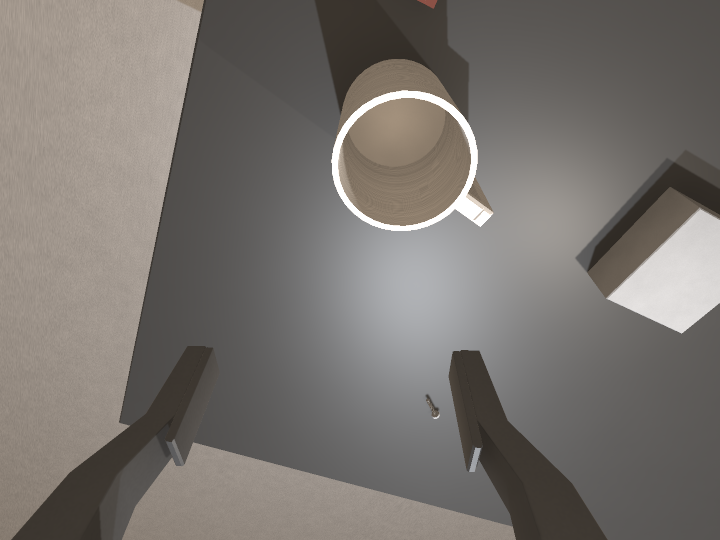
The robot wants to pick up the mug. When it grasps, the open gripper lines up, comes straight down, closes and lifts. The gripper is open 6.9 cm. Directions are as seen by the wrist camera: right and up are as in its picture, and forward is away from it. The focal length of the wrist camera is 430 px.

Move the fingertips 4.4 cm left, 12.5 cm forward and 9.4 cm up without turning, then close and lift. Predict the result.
A finger hits the mug on the way in.
